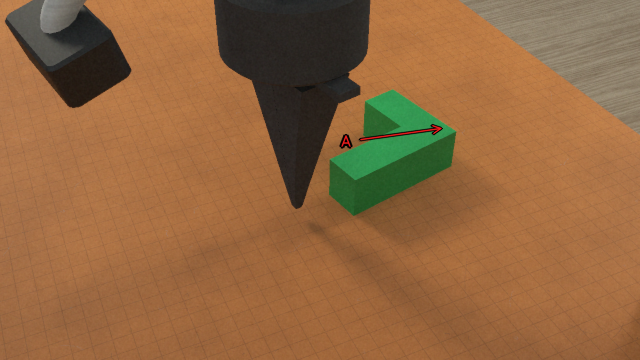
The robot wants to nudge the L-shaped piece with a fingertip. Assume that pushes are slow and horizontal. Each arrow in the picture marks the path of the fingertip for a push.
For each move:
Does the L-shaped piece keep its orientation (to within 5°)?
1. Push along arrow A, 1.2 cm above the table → No
